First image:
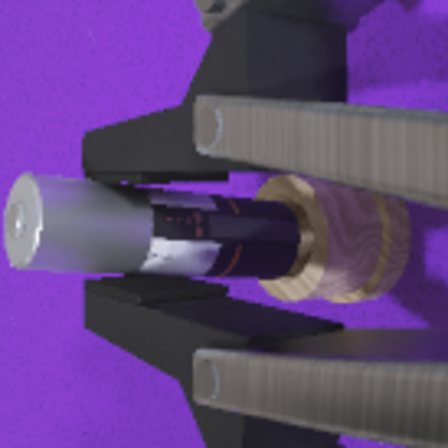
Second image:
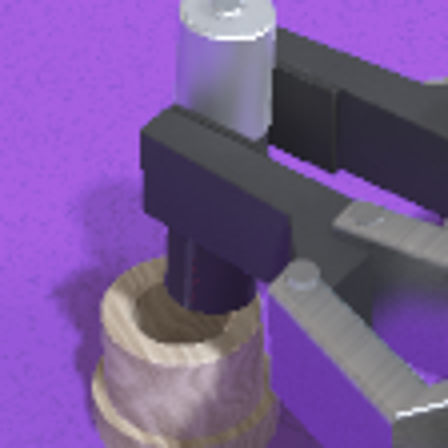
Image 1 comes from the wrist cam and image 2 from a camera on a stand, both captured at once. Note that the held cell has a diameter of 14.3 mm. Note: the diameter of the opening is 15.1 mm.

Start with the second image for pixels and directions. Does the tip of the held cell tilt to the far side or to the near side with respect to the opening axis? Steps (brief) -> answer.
Tip at x=211, y=286
50 mm back along its center line: x=227, y=10
If it were straight, that would be at x=201, y=24
The difference has a component of 14.8 px to the far side
At about 4.29 px/mm, that's 14.8 / 4.29 = 3.4 mm
Its back end leans asin(3.4 / 50) = 4° that way, so its tip points to the near side
Answer: near side
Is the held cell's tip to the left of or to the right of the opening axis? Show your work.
Tip at x=211, y=286, opening at x=181, y=307
Gap along the axis ≈ 7.0 mm
Pushed straight in, it lands at x=212, y=321
Its miss has a component of 30.4 px right
Scale that way ≈ 6.53 px/mm
Offset = 30.4 / 6.53 = 4.7 mm
Answer: right
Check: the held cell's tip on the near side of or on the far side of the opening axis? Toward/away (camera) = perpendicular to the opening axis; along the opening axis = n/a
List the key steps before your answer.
The second image: tip at x=211, y=286, opening at x=181, y=307
The first image: tip at x=275, y=240, opening at x=283, y=238
Let g be the gap along the axis, d the offset away from the second image's camera, and s the offset to the right in the second image
s ≈ 4.7 mm
In the second image it looks 2.9 mm out along the axis: 0.74 g + 0.67 d = 2.9
In the first image it looks 0.3 mm across the axis (down is positive): -0.84 d - 0.54 s = 0.3
Solving: g = 7.0 mm, d = -3.4 mm
Answer: near side
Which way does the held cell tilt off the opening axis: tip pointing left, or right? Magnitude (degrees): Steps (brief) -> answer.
Tip at x=211, y=286
50 mm back along its center line: x=227, y=10
If it were straight, that would be at x=201, y=24
The difference has a component of 27.2 px right
At about 6.89 px/mm, that's 27.2 / 6.89 = 3.9 mm
Its back end leans asin(3.9 / 50) = 4° that way, so its tip points left
Answer: left, 4 deg
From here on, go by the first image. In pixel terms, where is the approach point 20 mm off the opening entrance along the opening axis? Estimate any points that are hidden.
x=199, y=243
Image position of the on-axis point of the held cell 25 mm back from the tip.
x=161, y=232
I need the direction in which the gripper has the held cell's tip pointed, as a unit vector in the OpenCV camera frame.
[0.87, 0.10, 0.48]
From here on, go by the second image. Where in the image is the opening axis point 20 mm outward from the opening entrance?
x=177, y=207
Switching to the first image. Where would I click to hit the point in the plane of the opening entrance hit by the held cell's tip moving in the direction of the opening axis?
x=303, y=238
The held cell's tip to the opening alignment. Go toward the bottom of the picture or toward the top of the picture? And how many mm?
up, 0.3 mm
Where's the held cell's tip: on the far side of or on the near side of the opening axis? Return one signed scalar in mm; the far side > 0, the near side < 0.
-5.7
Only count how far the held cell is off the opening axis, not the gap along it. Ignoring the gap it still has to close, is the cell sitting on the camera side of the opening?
Yes
